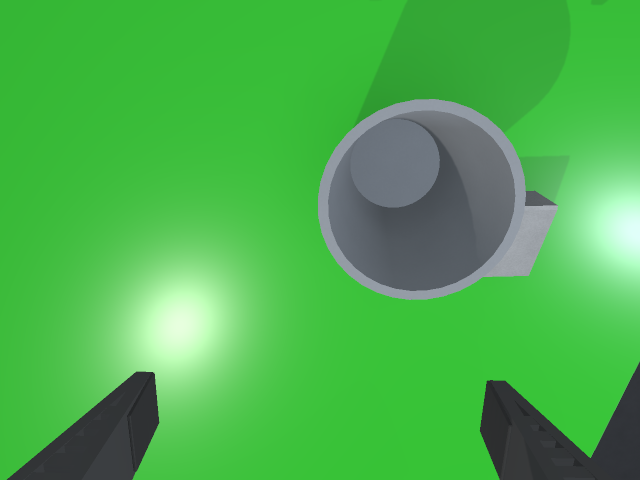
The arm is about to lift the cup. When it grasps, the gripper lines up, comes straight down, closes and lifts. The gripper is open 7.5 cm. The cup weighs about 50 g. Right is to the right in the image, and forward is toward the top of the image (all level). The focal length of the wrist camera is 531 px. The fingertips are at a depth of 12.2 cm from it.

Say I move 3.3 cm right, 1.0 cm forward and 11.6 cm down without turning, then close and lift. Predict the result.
It's held firmly, and lifts cleanly.

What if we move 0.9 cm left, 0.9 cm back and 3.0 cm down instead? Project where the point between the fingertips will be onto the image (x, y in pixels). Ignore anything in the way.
(291, 364)

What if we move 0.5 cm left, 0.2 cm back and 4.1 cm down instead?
(305, 326)
